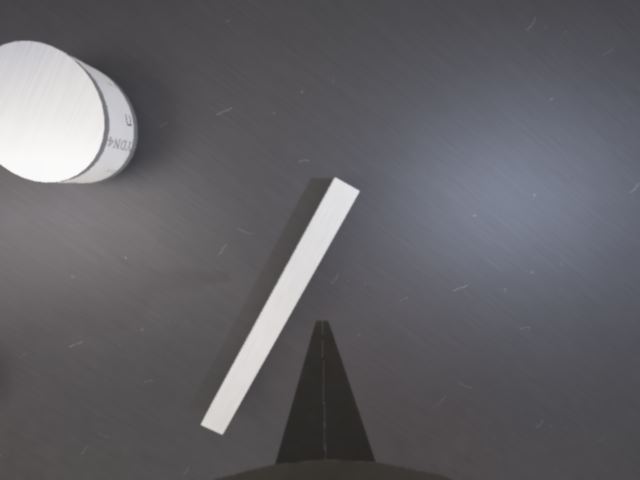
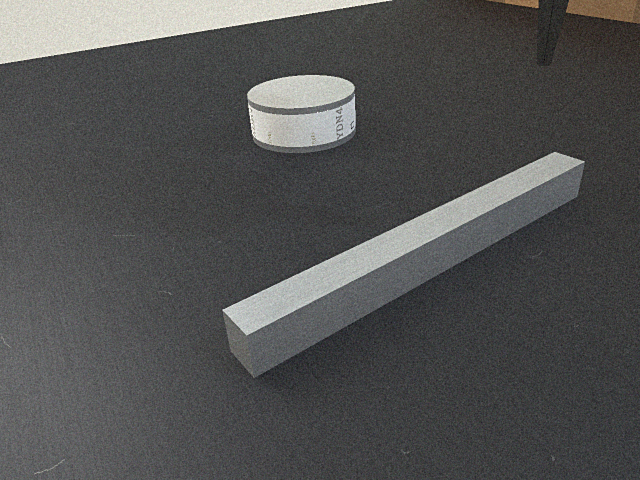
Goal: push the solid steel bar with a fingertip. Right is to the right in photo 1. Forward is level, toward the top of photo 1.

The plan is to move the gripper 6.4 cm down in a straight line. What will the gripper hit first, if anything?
Nothing
